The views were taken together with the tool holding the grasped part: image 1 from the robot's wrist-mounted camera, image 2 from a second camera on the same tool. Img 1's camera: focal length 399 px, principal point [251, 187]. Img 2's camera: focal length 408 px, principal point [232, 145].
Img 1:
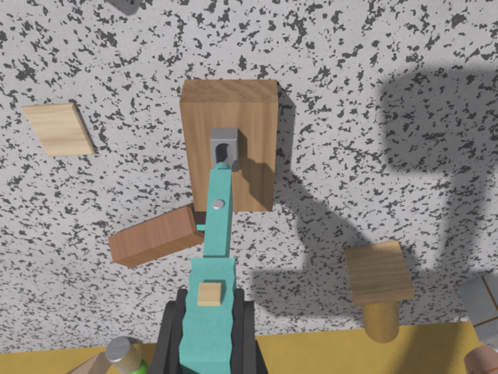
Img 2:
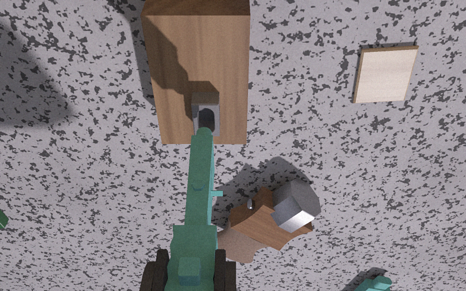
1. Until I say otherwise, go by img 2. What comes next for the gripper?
It's lined up and straight, so push it straight in.
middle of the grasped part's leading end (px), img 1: [223, 173]
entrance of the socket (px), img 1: [224, 156]
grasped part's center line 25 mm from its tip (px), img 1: [217, 242]
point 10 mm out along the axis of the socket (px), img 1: [222, 179]
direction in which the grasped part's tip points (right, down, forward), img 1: [0.00, -0.69, 0.72]
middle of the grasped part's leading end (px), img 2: [204, 138]
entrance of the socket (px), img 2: [205, 121]
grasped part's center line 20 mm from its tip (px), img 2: [200, 192]
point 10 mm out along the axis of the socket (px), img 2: [204, 144]
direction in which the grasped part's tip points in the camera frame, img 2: [0.00, -0.69, 0.72]
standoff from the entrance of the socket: 8 mm
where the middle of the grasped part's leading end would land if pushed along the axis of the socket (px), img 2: [205, 121]
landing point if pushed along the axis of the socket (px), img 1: [224, 156]
